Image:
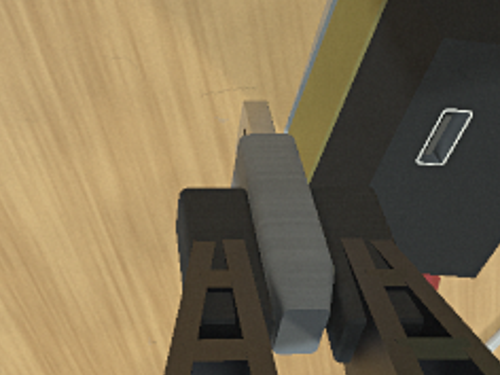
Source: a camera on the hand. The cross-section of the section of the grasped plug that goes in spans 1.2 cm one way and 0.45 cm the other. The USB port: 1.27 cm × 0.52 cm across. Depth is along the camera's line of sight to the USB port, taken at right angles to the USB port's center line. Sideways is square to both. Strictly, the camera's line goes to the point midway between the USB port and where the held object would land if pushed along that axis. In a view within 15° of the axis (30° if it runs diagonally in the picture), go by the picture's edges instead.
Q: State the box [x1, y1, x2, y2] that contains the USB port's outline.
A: [417, 110, 471, 164]
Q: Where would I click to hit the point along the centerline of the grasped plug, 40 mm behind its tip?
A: [289, 286]
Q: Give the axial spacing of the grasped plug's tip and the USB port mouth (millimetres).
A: 1.4 mm
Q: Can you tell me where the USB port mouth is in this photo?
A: [443, 138]
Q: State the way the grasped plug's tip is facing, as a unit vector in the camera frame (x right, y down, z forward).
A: [-0.01, -0.71, 0.70]
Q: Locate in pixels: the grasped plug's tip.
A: [250, 126]
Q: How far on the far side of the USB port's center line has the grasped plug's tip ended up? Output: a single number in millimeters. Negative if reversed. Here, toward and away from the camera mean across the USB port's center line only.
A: -22.2
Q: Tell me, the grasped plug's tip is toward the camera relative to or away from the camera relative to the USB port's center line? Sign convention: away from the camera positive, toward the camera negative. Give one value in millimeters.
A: -22.2
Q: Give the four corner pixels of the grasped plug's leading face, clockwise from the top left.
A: [242, 99], [267, 99], [257, 150], [234, 150]
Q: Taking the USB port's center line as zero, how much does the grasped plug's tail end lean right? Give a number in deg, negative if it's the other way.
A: 0.0
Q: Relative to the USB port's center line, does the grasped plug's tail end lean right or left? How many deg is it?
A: 0.0°
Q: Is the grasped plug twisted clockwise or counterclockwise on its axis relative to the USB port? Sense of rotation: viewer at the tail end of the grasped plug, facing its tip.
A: counterclockwise
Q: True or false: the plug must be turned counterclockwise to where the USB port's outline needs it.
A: False
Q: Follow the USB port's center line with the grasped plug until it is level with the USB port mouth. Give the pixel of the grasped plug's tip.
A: [249, 121]
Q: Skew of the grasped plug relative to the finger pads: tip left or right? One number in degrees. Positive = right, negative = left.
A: 0.0
